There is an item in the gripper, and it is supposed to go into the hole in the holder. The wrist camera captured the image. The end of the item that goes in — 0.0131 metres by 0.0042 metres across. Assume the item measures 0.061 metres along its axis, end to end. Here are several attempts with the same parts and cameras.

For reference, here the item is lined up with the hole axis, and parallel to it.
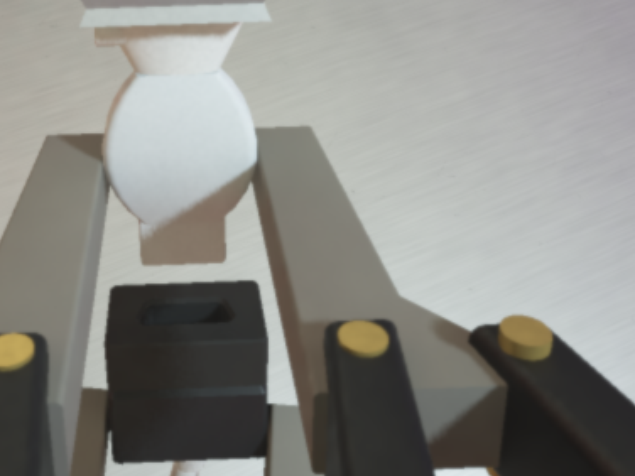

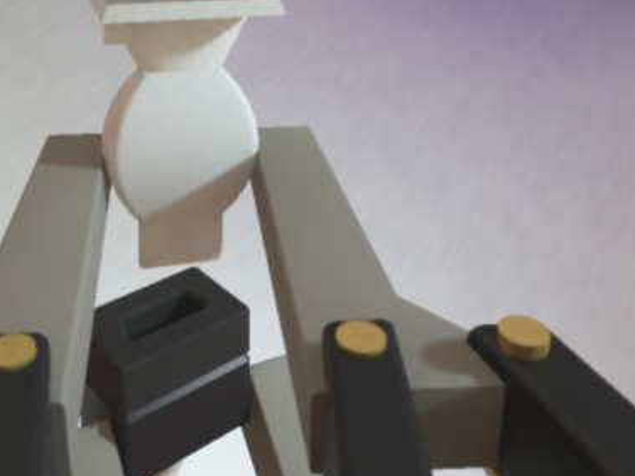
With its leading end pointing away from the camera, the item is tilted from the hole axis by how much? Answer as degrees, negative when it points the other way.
-2
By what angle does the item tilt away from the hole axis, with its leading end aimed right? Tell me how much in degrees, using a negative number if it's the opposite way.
-2

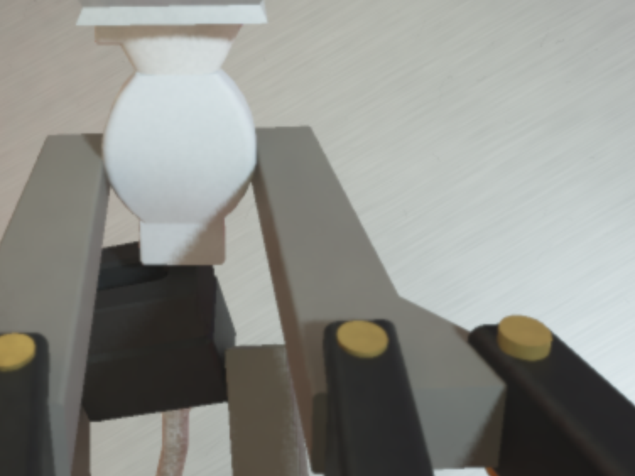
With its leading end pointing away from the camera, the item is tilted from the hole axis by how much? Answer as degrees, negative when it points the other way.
-1
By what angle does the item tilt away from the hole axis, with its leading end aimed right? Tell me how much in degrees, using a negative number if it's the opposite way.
-15

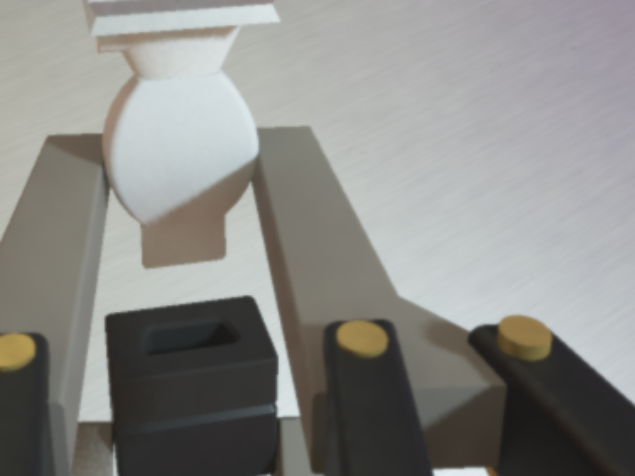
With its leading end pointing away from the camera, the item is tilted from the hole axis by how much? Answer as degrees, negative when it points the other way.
0
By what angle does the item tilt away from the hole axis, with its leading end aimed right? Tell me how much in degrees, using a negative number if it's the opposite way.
0

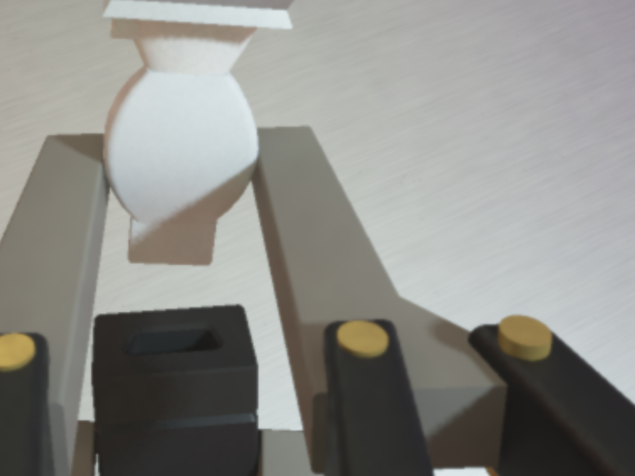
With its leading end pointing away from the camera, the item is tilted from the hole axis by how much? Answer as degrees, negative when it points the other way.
0
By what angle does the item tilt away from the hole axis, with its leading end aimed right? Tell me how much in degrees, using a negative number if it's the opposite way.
-7

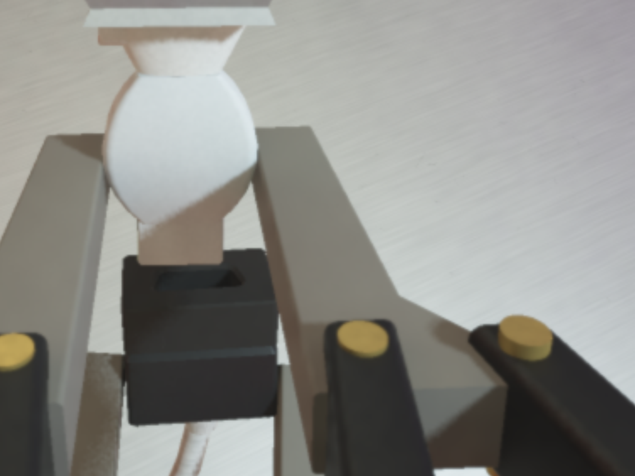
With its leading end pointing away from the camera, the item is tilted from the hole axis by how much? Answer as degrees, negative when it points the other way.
1
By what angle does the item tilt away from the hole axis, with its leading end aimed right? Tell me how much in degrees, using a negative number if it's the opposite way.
-1

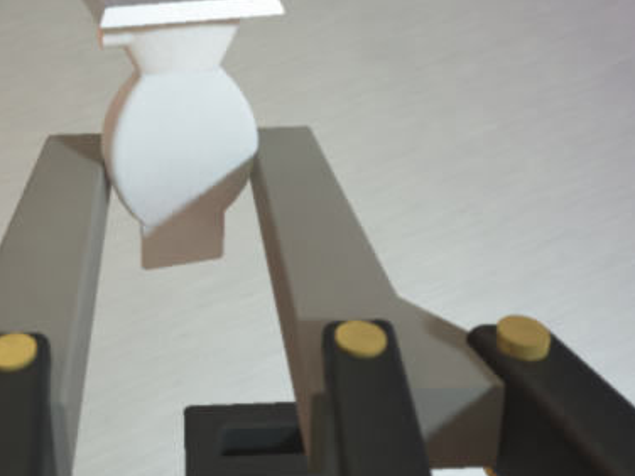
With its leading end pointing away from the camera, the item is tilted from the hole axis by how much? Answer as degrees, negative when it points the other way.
-1
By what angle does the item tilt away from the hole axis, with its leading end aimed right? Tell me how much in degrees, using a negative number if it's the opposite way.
-1

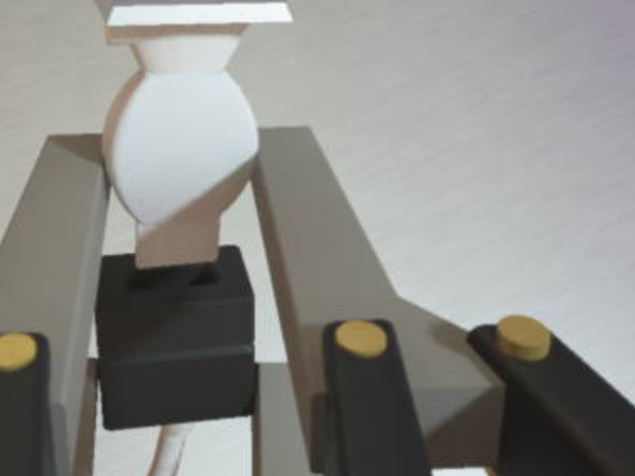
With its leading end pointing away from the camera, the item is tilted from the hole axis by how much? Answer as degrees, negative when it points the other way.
0
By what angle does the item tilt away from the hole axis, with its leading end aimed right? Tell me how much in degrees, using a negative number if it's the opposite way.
-4
